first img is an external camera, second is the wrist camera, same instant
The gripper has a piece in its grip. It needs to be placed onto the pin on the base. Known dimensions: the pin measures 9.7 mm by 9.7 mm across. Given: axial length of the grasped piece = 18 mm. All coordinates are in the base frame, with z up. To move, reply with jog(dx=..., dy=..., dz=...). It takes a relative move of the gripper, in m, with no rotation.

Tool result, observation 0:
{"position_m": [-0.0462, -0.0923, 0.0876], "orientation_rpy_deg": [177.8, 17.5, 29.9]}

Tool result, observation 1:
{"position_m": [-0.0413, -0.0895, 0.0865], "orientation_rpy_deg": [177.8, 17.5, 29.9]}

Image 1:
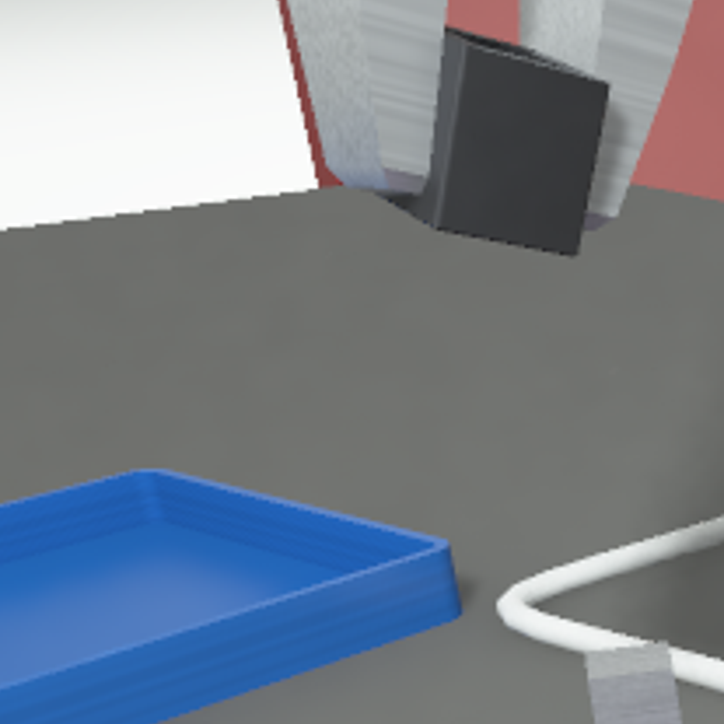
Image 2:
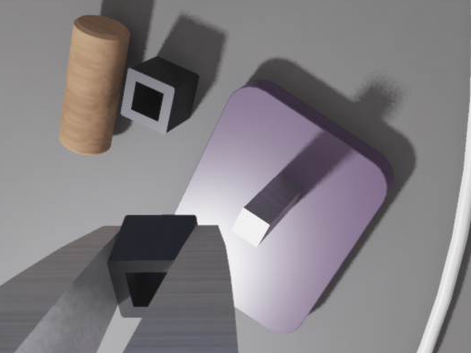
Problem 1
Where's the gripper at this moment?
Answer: [-0.0413, -0.0895, 0.0865]

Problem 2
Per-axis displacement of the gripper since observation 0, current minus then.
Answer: [0.0049, 0.0028, -0.0011]
